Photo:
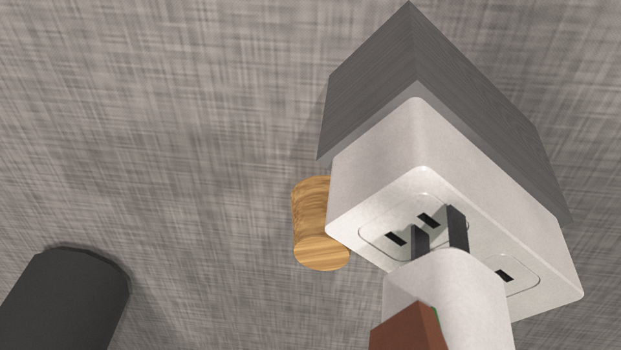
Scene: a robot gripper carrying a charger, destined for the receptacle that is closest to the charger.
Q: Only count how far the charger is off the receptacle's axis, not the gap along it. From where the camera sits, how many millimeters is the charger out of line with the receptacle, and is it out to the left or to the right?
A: 7.4 mm, to the right
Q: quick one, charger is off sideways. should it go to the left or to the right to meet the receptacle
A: to the left
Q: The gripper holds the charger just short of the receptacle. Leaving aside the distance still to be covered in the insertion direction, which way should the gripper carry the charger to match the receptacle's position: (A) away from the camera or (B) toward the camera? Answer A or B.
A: A
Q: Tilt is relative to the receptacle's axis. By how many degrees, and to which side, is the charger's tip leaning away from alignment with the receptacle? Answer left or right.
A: 2 degrees, right
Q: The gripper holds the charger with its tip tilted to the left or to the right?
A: The tip is tilted to the right.
